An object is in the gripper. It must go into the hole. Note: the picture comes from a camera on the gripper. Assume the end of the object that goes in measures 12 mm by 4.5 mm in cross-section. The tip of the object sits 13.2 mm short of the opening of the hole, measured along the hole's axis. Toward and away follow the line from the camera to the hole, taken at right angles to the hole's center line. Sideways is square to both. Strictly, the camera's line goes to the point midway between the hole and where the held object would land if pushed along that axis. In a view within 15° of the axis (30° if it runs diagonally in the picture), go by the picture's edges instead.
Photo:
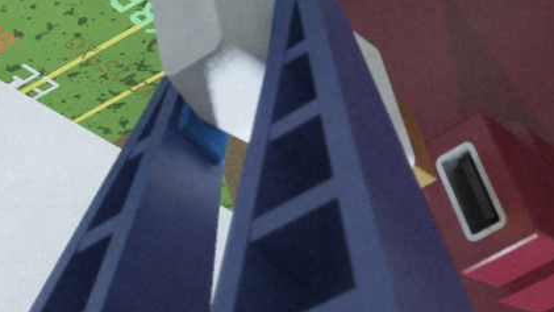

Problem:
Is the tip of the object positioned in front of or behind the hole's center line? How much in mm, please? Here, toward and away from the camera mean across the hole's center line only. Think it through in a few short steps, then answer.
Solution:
Leading end at (410, 148), hole at (470, 190)
Gap along the axis ≈ 13.2 mm
Pushed straight in, it lands at (451, 171)
Its miss has a component of 25.2 px away from the viewer
Scale that way ≈ 6.23 px/mm
Offset = 25.2 / 6.23 = 4.0 mm
So: behind, 4.0 mm
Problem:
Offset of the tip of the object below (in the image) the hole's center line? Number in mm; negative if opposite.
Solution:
-1.3
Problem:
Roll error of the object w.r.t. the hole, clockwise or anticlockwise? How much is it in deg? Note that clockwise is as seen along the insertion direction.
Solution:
clockwise, 3°
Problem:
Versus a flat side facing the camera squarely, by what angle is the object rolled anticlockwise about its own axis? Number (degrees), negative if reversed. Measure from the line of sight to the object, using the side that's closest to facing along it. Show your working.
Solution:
Across its leading end, its midline runs from (396, 156) to (424, 141)
Square to the camera, that would run from (401, 162) to (419, 134)
So it's rolled about 34° clockwise
So: -34
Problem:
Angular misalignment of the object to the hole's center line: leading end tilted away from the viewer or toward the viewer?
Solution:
toward
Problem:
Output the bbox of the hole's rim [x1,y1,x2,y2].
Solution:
[440, 146, 501, 236]
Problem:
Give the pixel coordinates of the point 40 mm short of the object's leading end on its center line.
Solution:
(232, 35)
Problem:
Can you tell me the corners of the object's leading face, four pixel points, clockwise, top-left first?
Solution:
(384, 119), (411, 104), (438, 180), (409, 194)
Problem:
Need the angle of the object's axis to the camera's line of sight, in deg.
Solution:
33°
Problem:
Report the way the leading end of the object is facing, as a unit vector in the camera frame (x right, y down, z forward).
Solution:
[0.56, 0.35, 0.75]
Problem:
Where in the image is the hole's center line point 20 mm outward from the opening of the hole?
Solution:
(405, 157)
